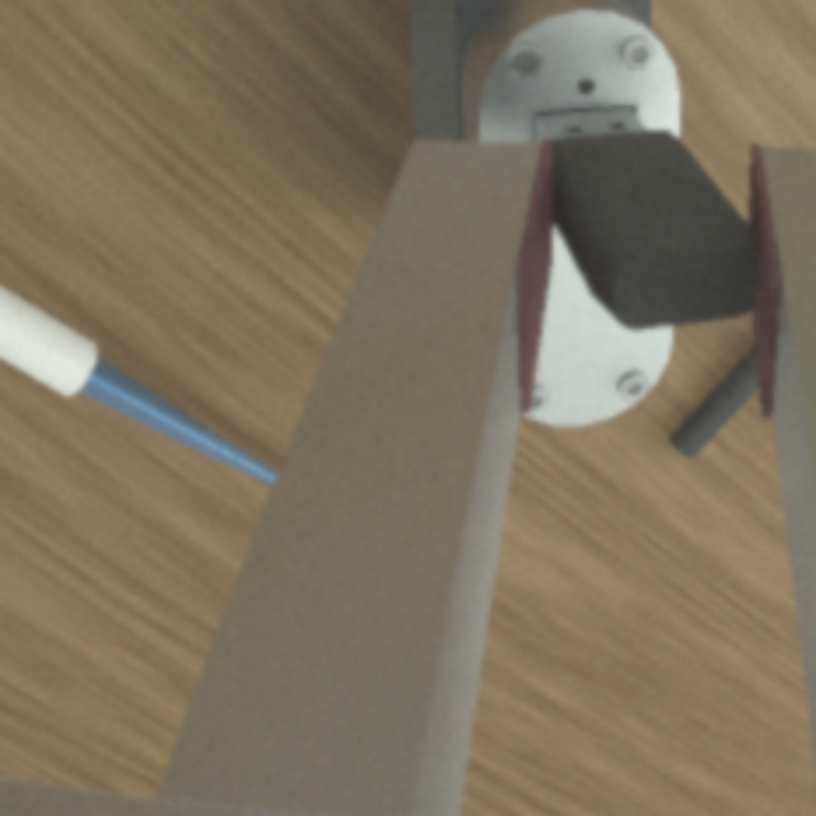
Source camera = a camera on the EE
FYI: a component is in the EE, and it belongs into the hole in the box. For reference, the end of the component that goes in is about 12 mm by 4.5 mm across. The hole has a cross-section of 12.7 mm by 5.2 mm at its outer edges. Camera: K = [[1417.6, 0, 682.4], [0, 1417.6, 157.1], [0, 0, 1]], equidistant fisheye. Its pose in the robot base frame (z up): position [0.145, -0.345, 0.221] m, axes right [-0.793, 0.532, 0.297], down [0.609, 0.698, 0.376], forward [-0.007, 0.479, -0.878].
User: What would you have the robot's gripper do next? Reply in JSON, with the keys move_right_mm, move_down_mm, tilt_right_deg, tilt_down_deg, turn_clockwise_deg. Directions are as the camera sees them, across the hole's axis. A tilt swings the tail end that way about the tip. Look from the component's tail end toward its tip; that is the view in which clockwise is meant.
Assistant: {"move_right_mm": 0.3, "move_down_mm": 0.0, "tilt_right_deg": 0, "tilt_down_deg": 0, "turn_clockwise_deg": 0}
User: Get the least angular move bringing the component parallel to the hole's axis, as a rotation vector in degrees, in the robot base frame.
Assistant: [0, 0, 0]
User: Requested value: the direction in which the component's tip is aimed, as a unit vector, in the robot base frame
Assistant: [0.00, 0.00, -1.00]
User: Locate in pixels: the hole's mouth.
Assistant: (585, 128)
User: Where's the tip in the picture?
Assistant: (583, 128)
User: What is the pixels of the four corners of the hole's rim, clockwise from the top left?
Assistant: (533, 112), (636, 103), (636, 143), (534, 152)
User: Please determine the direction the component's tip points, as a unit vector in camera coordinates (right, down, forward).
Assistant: [-0.30, -0.38, 0.88]
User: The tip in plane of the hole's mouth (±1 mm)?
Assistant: Yes
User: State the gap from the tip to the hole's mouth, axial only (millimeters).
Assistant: 0 mm
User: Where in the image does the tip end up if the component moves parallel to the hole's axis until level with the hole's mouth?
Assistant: (583, 128)
